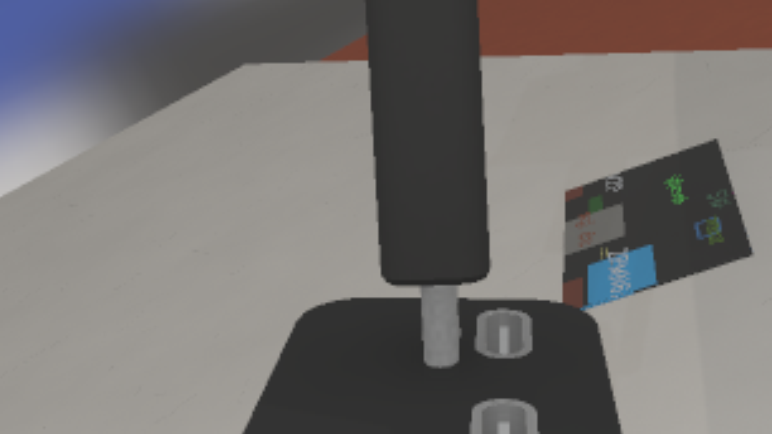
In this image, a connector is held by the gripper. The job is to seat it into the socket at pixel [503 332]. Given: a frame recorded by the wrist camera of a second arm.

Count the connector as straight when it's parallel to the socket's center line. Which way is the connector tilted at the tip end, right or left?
Right
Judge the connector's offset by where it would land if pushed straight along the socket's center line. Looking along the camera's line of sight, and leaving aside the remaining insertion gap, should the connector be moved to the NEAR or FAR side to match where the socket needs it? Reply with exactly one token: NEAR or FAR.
FAR
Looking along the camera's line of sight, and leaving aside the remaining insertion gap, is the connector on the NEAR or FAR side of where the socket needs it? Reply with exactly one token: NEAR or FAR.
NEAR
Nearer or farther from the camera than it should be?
nearer
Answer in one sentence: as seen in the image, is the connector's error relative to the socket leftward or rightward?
Its error is leftward.
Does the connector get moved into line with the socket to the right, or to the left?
right
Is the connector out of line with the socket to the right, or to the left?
left
